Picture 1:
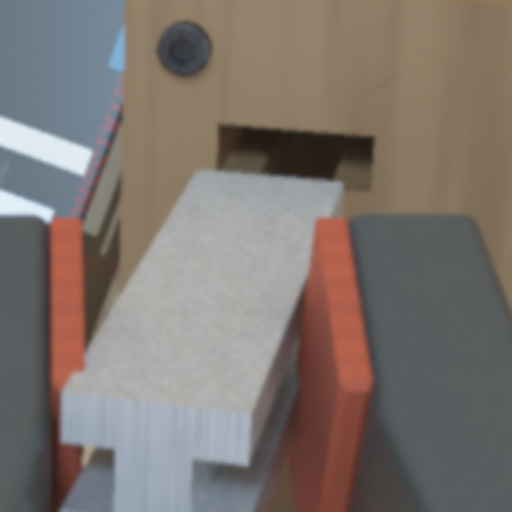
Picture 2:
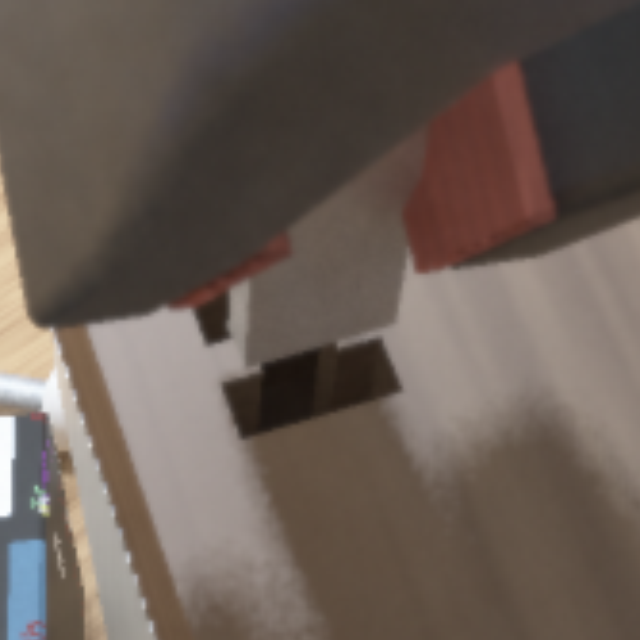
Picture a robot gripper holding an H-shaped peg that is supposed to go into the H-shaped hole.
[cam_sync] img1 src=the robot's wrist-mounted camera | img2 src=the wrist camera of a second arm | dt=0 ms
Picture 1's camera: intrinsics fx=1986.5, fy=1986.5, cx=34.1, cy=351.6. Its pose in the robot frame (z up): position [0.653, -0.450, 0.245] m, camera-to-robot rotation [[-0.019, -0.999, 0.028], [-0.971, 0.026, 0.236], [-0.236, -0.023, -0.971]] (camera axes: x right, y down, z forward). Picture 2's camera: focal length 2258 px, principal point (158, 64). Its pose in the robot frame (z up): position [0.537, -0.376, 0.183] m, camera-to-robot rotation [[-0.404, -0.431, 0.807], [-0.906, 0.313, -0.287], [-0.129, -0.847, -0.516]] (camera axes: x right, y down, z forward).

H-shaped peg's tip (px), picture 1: (266, 244)
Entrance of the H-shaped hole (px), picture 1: (291, 203)
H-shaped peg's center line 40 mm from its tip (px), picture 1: (168, 455)
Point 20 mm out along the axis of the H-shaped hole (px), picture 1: (254, 287)
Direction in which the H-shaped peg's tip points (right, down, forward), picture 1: [0.27, -0.40, 0.88]
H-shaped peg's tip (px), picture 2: (293, 278)
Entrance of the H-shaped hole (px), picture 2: (293, 341)
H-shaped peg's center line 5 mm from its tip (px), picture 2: (296, 245)
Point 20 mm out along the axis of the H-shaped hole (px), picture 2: (307, 212)
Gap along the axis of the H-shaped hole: 10.5 mm
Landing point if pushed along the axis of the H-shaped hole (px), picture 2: (286, 343)
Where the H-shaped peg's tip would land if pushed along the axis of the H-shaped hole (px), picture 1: (285, 203)

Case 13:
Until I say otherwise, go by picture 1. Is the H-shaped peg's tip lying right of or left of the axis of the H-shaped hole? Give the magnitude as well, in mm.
Left, 0.6 mm

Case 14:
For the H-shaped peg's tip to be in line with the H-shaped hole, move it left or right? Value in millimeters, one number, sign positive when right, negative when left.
0.6

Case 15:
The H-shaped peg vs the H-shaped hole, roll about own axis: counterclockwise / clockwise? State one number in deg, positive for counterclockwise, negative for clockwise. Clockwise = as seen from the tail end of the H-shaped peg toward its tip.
0
